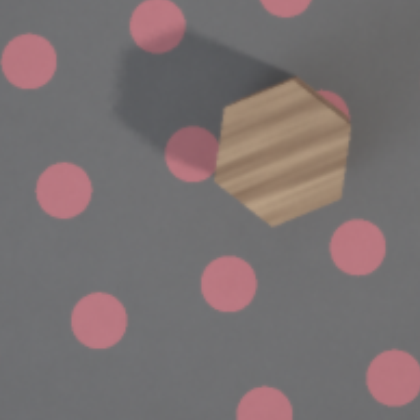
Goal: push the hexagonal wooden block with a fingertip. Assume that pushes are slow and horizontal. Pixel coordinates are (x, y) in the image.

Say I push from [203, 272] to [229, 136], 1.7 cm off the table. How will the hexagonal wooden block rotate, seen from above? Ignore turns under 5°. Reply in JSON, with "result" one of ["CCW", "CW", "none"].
{"result": "CW"}
